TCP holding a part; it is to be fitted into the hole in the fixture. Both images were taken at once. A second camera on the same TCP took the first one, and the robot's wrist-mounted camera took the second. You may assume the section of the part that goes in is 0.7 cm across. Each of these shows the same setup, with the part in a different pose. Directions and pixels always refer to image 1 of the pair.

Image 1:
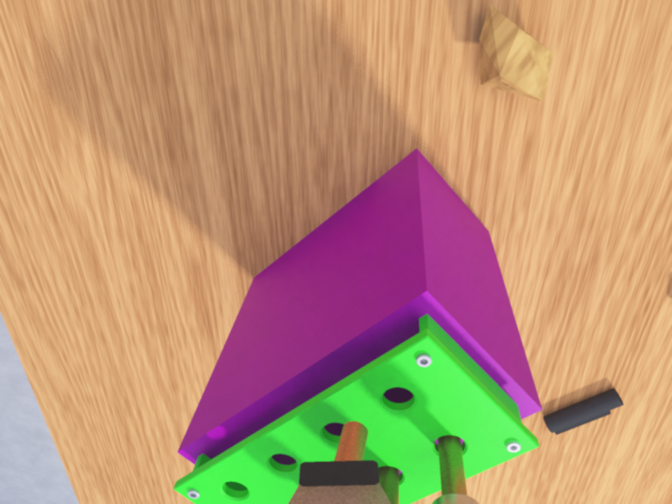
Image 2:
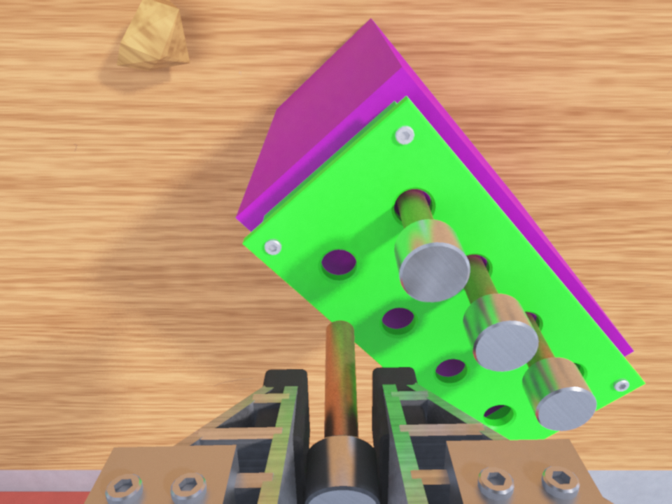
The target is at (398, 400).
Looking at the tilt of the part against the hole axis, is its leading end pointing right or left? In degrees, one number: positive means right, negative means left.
+7
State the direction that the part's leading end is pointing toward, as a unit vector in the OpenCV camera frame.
[0.22, -0.50, 0.84]
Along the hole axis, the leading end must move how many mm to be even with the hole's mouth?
10.8 mm

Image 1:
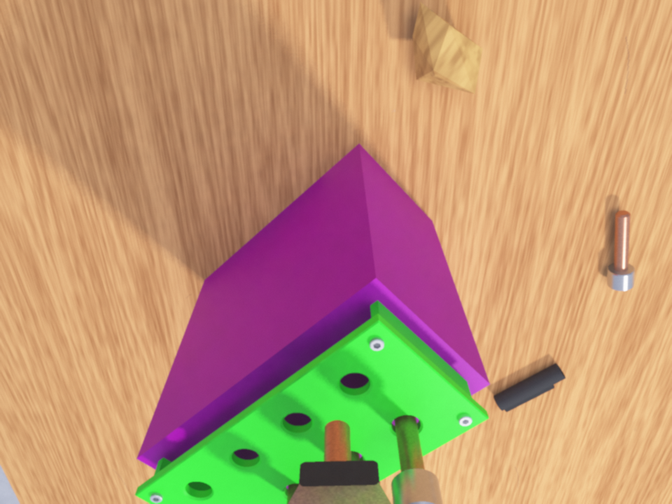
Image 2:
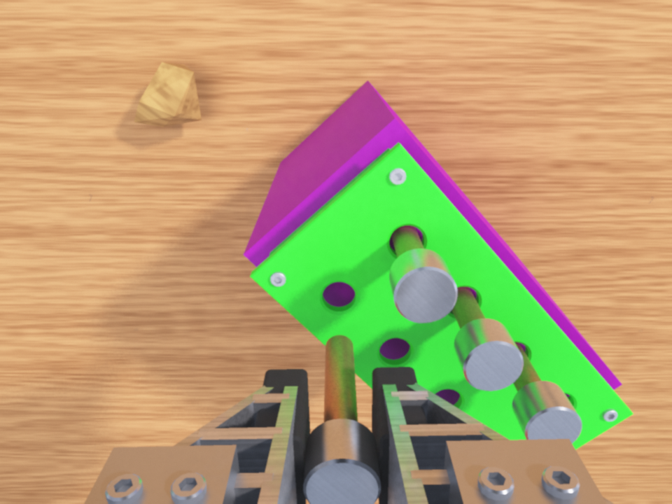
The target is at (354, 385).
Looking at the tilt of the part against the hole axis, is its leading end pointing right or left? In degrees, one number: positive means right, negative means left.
0
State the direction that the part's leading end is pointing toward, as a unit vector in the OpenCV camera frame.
[0.00, -0.51, 0.86]
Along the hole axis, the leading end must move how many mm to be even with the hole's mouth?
15.2 mm

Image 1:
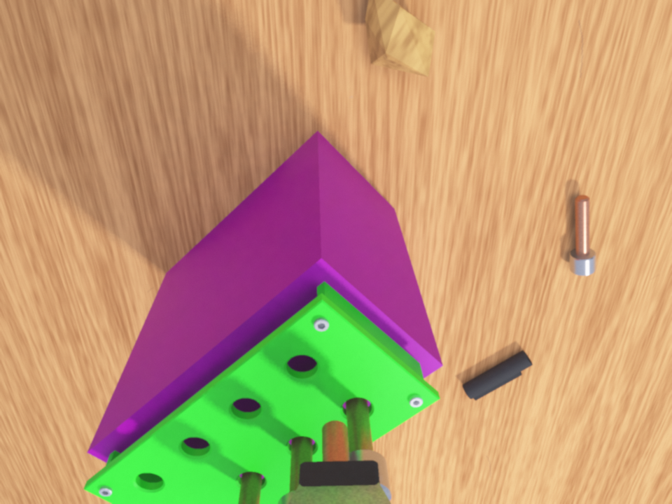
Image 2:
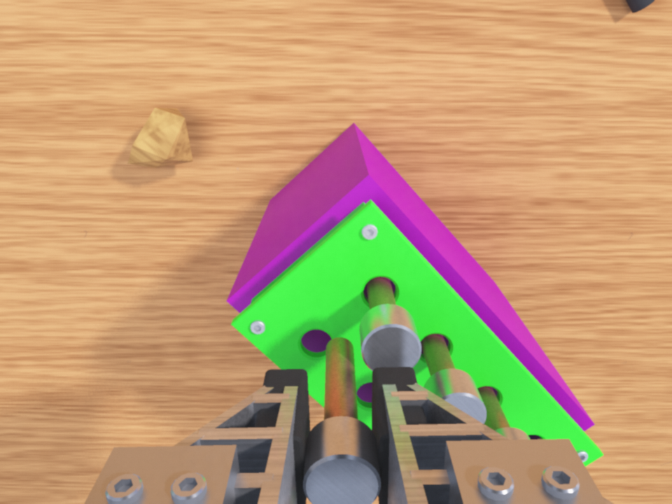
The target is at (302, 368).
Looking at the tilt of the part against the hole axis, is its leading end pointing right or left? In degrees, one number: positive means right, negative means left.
0
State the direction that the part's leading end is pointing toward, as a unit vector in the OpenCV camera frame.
[-0.04, -0.51, 0.86]
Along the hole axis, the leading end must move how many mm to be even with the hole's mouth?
16.2 mm

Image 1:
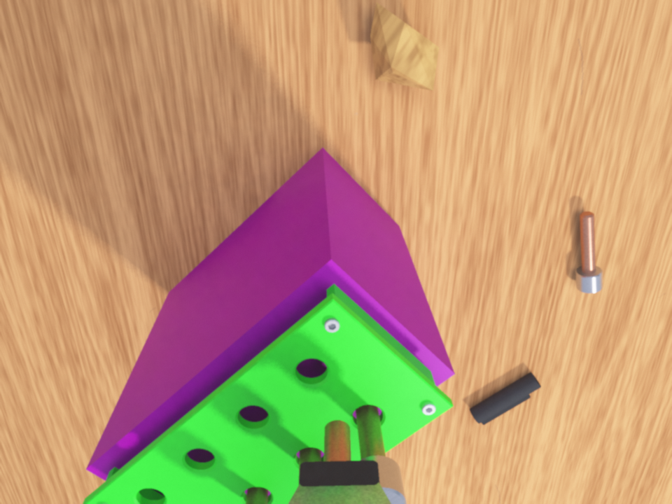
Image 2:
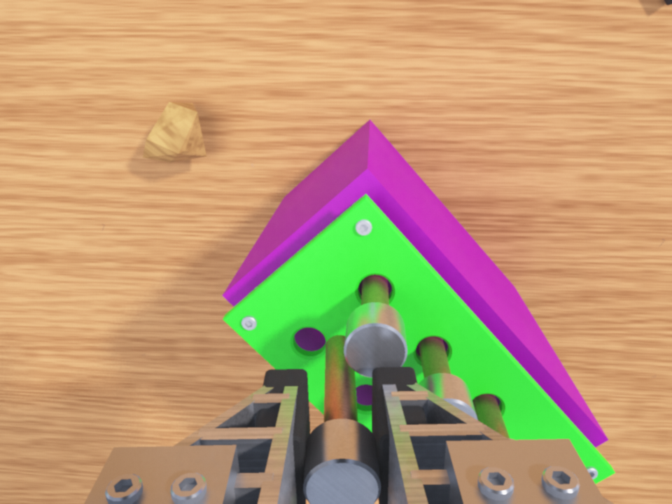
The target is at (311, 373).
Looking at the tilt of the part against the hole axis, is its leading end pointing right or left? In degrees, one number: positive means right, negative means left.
+2
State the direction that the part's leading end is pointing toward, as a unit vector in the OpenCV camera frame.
[0.00, -0.51, 0.86]
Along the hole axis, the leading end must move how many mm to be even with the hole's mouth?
11.7 mm

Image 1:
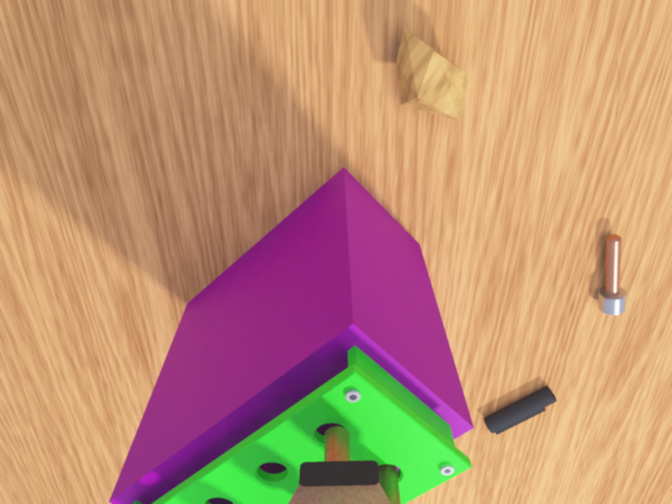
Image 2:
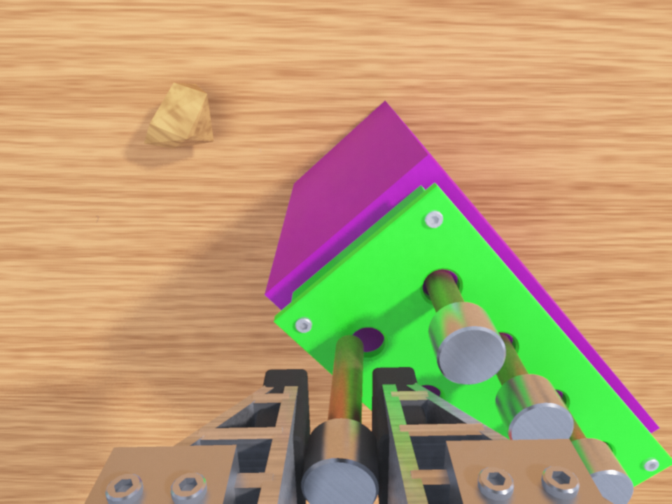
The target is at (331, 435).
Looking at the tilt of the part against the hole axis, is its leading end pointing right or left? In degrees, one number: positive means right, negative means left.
0
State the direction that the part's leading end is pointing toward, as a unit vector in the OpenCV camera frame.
[0.00, -0.45, 0.89]
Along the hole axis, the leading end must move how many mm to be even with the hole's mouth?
3.1 mm

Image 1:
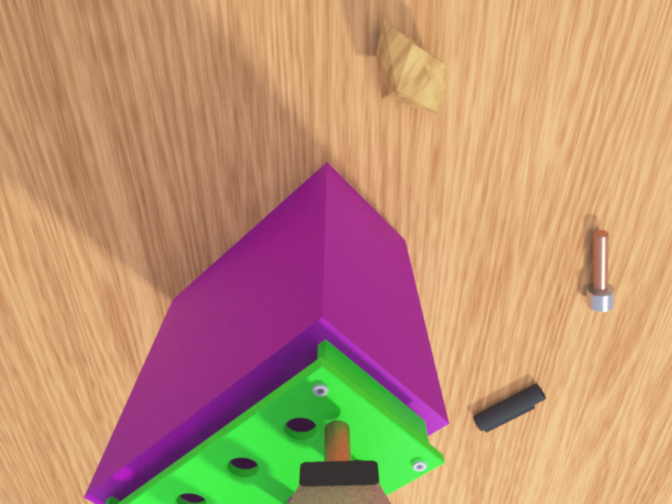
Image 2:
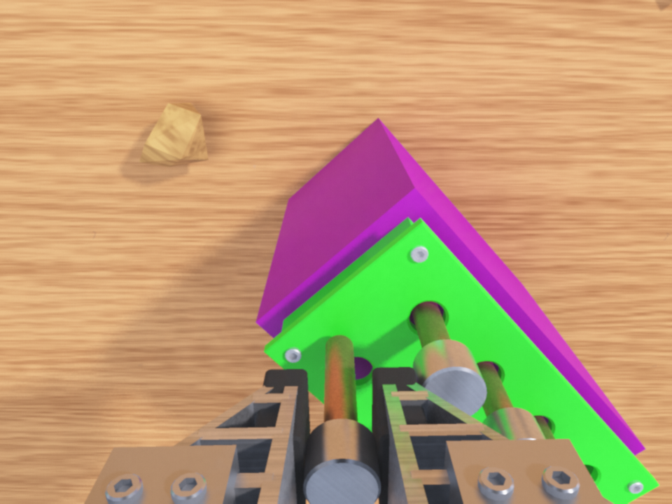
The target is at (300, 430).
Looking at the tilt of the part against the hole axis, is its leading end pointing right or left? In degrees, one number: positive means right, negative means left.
0
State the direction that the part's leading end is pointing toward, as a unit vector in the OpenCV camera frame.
[0.00, -0.51, 0.86]
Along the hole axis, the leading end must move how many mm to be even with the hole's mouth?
2.5 mm
